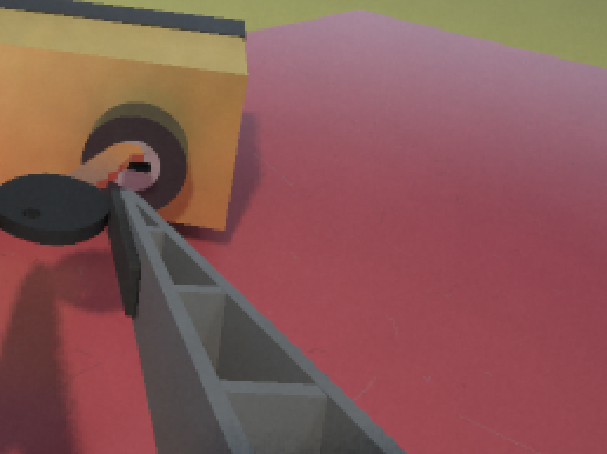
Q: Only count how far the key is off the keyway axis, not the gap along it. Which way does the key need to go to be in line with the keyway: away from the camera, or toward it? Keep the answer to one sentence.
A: It needs to go away from the camera.

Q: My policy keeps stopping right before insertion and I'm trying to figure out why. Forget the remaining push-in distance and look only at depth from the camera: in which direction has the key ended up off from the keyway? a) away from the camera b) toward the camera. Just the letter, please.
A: b

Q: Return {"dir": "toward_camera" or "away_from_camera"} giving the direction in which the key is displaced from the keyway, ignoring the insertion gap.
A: {"dir": "toward_camera"}

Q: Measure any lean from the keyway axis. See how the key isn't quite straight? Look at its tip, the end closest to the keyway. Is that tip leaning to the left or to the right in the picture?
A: Right
